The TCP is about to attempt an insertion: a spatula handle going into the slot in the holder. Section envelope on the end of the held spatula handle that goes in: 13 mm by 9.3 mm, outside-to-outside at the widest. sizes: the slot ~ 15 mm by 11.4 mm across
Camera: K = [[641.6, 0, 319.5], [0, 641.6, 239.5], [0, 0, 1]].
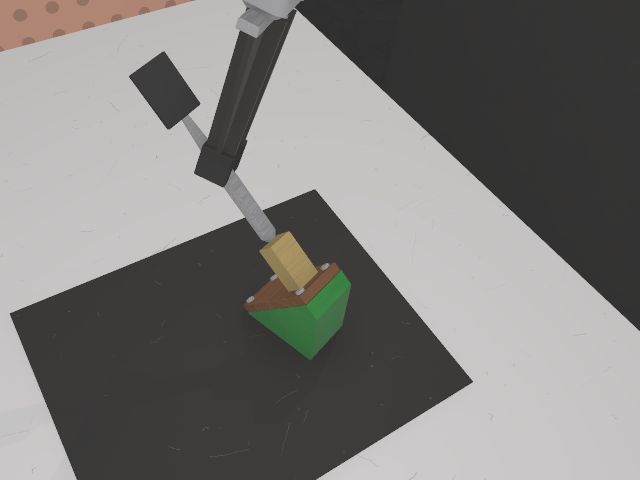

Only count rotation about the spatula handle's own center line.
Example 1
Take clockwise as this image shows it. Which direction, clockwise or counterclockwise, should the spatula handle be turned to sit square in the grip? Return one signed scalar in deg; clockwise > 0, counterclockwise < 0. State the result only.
-25
